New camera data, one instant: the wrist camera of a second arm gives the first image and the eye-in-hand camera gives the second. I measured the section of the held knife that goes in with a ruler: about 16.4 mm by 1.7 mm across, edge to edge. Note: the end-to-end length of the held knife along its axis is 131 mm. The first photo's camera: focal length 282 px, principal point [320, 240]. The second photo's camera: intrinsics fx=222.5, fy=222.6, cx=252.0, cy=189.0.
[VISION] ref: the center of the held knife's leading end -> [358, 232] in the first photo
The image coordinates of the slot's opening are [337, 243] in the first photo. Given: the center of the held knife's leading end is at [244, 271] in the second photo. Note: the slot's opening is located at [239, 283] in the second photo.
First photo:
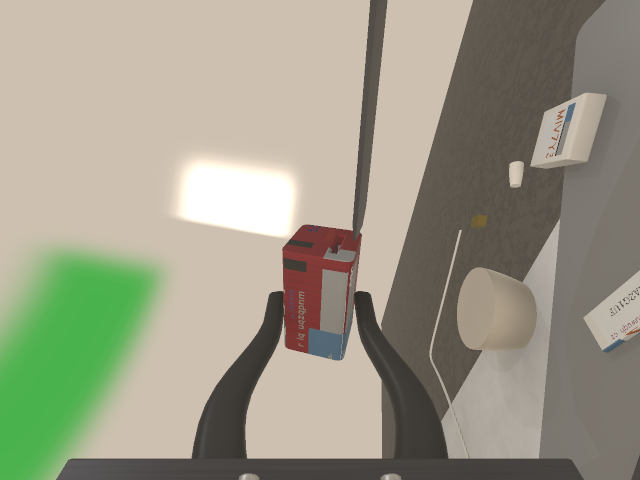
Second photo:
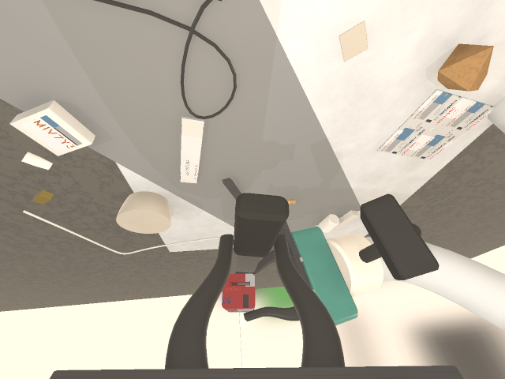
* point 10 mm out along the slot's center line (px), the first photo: [339, 221]
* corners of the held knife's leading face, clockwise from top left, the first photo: [360, 225], [362, 225], [355, 240], [353, 240]
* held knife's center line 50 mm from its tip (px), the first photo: [371, 86]
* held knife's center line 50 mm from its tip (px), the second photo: [248, 257]
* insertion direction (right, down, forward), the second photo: [-0.01, 0.53, 0.85]
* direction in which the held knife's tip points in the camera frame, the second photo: [-0.09, 0.53, 0.84]
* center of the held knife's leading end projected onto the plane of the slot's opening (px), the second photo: [245, 273]
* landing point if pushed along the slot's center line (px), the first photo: [356, 251]
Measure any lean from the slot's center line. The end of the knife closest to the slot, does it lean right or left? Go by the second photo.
It leans left.
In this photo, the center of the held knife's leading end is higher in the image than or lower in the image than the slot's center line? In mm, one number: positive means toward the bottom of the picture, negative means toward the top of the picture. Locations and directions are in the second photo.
-9
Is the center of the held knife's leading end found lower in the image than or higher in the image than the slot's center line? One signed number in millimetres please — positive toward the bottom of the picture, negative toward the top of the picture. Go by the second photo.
-9
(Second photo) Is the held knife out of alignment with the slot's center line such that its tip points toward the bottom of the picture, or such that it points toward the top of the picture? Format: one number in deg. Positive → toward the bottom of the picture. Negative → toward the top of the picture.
0
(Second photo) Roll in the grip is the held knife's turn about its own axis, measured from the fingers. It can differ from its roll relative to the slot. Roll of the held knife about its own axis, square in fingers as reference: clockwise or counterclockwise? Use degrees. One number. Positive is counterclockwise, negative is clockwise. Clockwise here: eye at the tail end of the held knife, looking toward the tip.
-4
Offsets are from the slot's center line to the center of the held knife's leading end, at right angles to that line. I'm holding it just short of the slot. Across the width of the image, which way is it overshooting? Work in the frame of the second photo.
To the right.
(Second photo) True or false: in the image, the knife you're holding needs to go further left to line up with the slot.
True
